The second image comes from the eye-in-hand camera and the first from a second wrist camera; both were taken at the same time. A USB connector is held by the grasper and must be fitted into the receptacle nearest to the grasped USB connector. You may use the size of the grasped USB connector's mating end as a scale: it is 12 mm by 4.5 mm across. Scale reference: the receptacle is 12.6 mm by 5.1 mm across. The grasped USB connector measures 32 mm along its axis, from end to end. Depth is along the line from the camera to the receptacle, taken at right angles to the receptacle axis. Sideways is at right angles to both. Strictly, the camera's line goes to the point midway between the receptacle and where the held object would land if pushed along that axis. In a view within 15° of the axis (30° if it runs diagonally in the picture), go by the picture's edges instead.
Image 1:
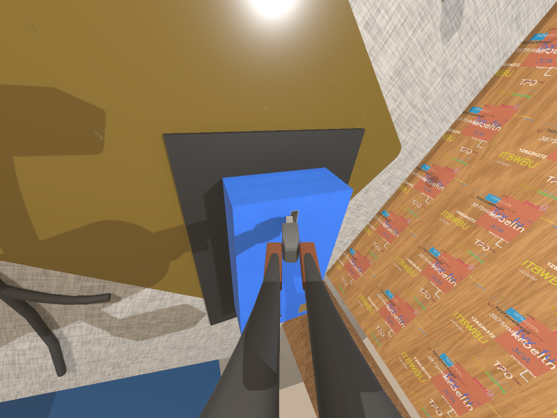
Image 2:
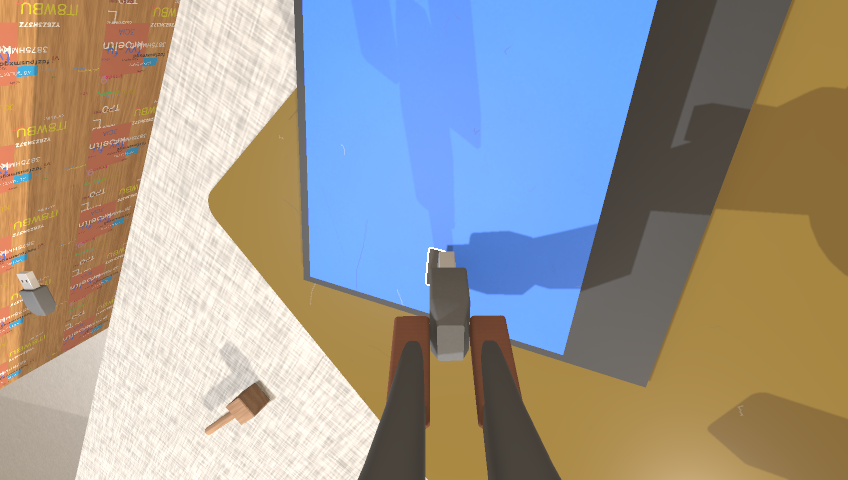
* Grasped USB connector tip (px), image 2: [446, 268]
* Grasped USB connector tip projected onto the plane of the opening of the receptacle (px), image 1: [288, 221]
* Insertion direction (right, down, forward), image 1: [-0.36, -0.57, 0.74]
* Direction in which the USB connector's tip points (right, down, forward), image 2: [0.02, -0.51, 0.86]
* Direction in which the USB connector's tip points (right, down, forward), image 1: [0.02, -0.51, 0.86]
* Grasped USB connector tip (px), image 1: [289, 222]
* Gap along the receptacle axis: 1.6 mm
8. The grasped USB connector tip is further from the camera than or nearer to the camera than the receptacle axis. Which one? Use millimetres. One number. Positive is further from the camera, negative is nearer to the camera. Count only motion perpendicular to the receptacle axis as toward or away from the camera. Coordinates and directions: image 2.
-3.6
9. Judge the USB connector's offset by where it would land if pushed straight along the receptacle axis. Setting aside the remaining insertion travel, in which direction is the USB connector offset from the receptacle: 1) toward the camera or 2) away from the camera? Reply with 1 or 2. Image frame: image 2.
1
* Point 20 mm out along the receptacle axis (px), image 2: [408, 300]
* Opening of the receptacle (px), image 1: [293, 218]
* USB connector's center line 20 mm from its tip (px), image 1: [290, 241]
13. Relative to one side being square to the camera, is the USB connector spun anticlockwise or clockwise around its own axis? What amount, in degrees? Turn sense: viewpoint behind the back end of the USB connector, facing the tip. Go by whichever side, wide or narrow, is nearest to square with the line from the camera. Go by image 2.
Clockwise, 3 degrees
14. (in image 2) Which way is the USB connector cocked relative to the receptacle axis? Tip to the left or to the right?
Left
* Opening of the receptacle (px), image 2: [435, 268]
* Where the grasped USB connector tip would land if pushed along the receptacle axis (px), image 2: [448, 265]
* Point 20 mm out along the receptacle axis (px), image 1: [306, 237]
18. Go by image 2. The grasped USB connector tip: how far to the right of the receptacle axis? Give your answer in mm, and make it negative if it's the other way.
2.5
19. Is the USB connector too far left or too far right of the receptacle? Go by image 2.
right
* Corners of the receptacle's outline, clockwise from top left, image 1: [291, 211], [298, 210], [295, 224], [289, 225]
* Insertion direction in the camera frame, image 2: [0.39, -0.38, 0.84]
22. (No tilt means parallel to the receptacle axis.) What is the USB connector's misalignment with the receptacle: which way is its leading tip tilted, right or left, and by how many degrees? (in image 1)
Right, 16 degrees
